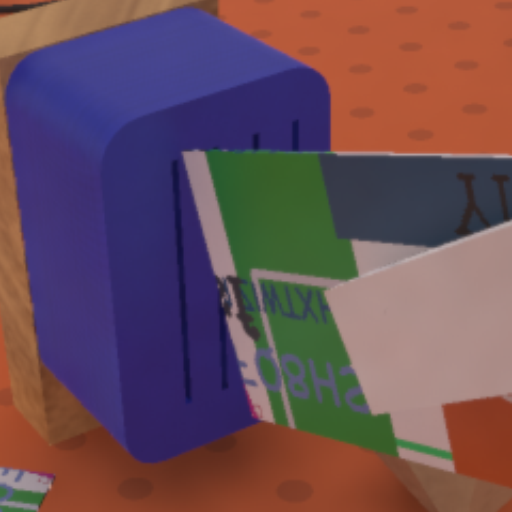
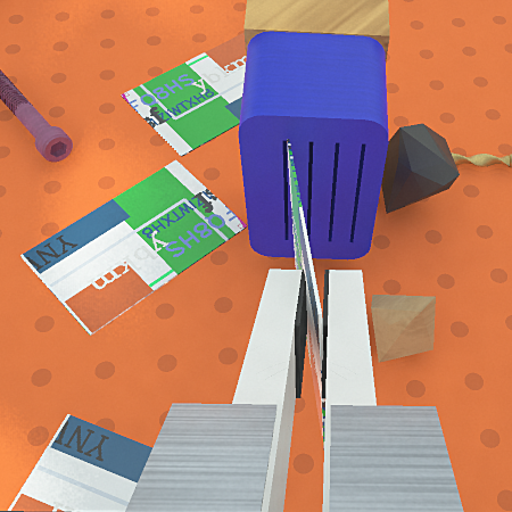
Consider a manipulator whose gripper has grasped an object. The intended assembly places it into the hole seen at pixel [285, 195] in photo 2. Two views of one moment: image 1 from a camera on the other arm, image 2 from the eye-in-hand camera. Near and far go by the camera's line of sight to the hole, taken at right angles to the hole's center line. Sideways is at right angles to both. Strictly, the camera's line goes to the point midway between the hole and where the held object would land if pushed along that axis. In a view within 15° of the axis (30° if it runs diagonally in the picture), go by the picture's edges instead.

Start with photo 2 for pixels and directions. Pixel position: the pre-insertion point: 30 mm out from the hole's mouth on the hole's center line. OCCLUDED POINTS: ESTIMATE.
[282, 262]
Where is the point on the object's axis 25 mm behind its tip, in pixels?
[299, 251]
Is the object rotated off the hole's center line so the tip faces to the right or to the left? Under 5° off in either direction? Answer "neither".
Left
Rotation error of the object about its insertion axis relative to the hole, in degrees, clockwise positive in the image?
-3
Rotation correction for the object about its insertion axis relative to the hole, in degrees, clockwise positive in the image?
+3
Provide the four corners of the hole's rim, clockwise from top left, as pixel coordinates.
[282, 142], [286, 142], [288, 238], [285, 238]
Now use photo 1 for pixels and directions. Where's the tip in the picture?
[219, 288]
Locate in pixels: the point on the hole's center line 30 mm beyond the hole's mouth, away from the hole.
[268, 360]
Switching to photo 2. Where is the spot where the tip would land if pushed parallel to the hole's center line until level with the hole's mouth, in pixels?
[293, 188]
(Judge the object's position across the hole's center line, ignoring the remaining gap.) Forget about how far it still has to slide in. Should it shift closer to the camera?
No
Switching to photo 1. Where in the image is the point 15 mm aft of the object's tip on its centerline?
[270, 296]
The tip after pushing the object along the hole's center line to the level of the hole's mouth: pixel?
[194, 268]
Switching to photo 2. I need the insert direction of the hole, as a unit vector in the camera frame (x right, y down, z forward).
[0.01, -0.88, 0.47]
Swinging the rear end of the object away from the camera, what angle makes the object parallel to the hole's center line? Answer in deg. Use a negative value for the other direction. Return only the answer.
18
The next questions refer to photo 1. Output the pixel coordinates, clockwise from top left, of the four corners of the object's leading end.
[183, 158], [187, 156], [253, 408], [250, 410]
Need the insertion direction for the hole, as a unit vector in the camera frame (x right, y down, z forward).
[-0.45, -0.51, 0.73]
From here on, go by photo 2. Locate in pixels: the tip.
[292, 209]
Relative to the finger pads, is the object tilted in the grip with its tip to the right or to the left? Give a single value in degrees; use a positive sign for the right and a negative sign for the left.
-8
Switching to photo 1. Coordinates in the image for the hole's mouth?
[182, 289]
